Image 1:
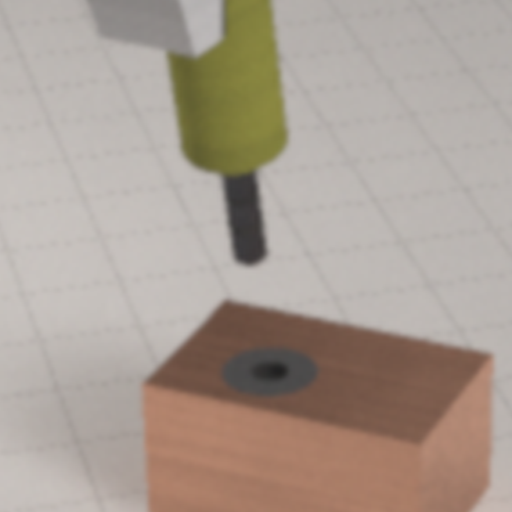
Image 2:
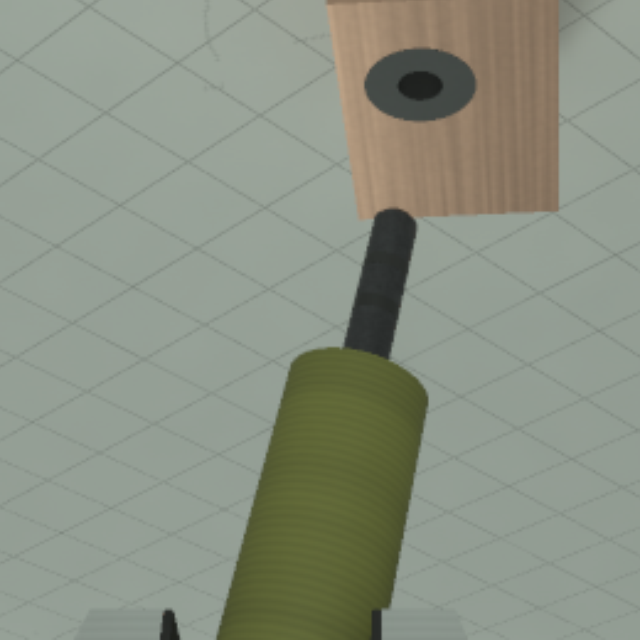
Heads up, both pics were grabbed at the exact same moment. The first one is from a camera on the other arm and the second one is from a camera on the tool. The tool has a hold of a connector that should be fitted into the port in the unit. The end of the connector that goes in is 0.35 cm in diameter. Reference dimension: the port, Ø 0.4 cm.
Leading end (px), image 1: x=250, y=258
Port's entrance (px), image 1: x=269, y=371
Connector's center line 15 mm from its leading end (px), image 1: x=233, y=133
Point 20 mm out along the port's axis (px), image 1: x=264, y=192
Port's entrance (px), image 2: x=420, y=85
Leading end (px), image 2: x=397, y=217
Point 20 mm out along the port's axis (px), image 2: x=424, y=295
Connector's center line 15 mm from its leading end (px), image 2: x=355, y=400
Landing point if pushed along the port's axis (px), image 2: x=396, y=81
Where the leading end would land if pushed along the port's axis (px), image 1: x=254, y=379
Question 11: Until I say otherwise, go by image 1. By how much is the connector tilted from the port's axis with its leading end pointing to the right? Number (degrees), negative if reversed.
5
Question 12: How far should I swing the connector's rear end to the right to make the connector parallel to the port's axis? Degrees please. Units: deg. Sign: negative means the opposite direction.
5
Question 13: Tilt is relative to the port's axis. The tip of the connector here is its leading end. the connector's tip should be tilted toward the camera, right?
yes
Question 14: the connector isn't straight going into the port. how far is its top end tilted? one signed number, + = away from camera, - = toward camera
-11°
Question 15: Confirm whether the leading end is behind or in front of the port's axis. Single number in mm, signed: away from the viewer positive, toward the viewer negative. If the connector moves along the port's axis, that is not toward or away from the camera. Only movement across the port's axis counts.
-1.5
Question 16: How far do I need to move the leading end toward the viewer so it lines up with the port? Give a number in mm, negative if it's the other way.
-1.5
